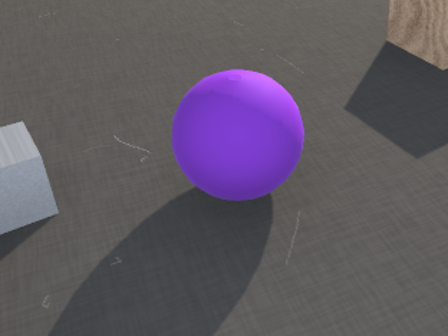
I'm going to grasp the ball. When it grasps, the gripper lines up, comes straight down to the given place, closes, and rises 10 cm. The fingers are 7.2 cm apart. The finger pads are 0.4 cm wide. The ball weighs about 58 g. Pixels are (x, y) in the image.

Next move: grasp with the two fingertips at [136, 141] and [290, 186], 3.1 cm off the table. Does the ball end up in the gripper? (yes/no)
no
